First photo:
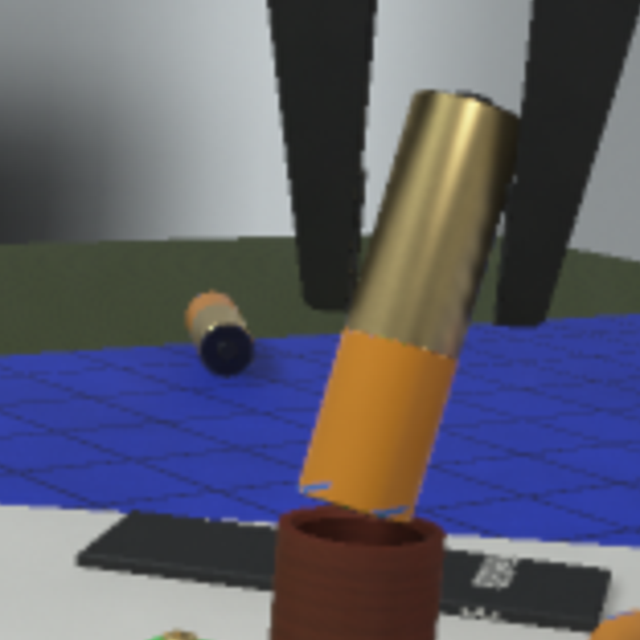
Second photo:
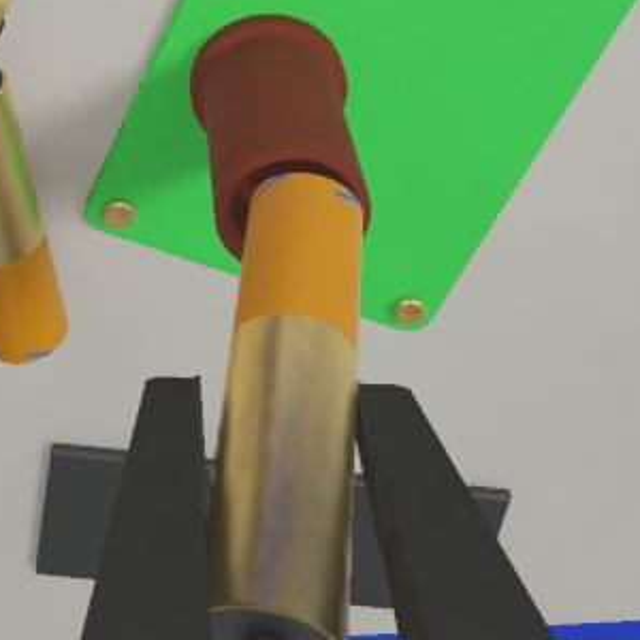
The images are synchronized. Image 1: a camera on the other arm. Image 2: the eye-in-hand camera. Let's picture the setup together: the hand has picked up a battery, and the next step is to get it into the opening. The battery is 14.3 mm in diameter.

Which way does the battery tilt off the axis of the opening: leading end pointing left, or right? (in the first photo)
left
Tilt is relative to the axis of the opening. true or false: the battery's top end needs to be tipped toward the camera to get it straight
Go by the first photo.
true
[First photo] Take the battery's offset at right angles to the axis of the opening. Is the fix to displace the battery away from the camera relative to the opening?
Yes
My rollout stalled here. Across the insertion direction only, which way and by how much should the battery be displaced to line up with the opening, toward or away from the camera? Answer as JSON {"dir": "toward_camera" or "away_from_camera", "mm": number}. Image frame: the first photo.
{"dir": "away_from_camera", "mm": 3.1}
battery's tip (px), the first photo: (352, 509)
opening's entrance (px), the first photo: (361, 526)
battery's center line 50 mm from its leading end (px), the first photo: (471, 107)
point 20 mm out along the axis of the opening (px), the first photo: (376, 366)
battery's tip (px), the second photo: (306, 209)
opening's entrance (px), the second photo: (292, 214)
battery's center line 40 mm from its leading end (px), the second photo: (277, 532)
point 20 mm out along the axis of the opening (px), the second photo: (315, 328)
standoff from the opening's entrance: 2.9 mm
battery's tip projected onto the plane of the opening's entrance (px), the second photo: (303, 195)
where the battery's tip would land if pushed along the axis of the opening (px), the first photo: (350, 532)
